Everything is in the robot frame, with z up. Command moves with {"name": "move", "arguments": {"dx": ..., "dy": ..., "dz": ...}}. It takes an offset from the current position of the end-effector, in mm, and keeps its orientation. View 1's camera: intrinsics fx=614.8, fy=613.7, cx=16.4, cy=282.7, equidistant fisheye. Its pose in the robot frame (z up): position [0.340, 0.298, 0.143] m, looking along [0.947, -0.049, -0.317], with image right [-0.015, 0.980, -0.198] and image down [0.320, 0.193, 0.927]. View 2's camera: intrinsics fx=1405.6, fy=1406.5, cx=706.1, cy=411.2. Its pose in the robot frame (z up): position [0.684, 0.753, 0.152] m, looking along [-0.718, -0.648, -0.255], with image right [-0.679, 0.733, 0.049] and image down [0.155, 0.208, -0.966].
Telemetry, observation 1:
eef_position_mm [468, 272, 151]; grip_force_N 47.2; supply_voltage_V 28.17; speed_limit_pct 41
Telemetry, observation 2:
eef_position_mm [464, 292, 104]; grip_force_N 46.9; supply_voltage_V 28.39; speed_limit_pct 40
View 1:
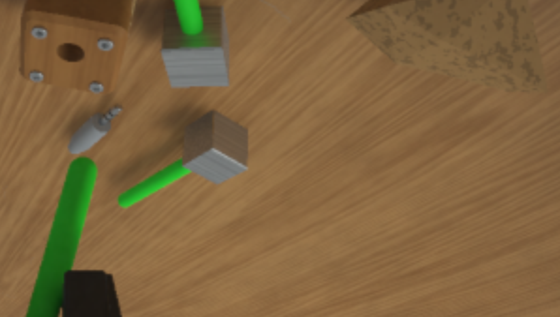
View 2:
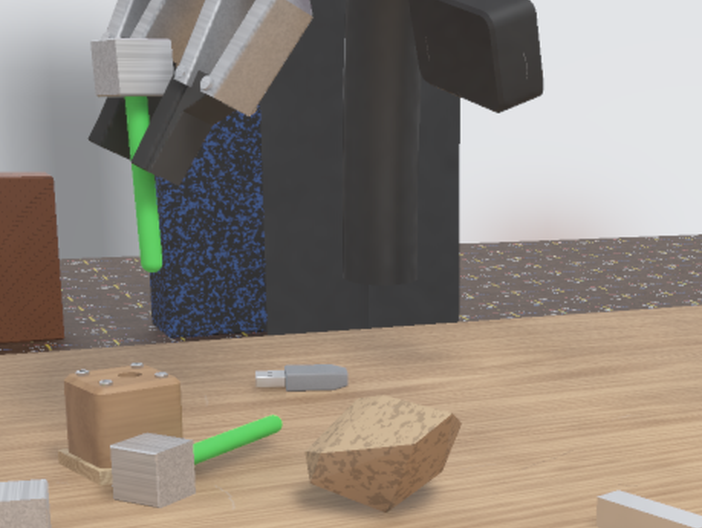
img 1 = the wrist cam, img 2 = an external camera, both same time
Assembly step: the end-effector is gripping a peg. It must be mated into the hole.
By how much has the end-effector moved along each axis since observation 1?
[-4, 20, -47]
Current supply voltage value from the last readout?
28.39 V
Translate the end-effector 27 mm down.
{"name": "move", "arguments": {"dx": 0, "dy": 0, "dz": -27}}
